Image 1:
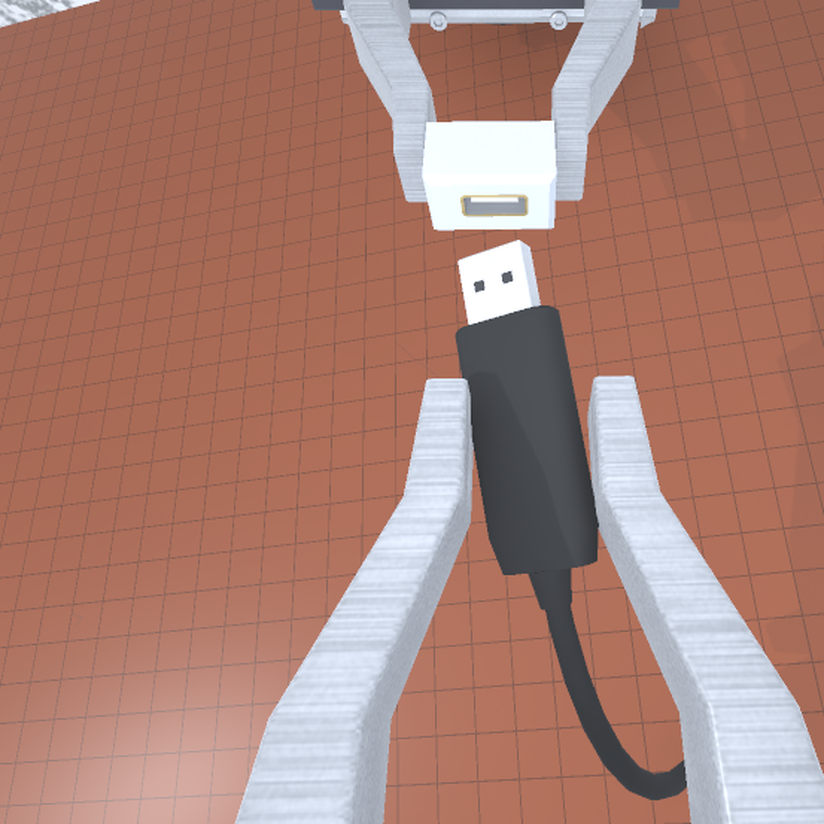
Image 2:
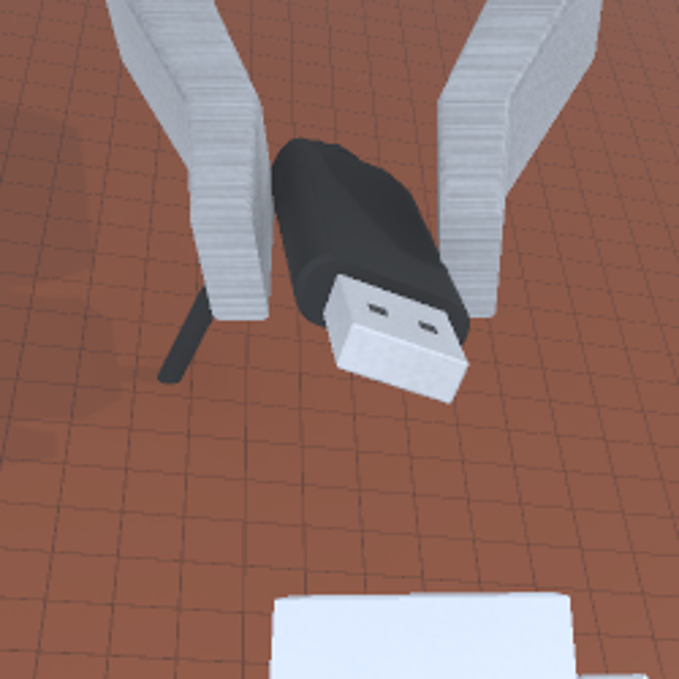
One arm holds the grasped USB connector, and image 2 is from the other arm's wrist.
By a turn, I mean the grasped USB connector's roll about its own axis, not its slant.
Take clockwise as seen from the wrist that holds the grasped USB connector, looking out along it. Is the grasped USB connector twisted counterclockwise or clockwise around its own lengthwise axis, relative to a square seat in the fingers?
Counterclockwise
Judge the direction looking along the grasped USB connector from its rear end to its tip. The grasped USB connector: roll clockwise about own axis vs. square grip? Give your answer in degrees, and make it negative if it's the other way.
-24
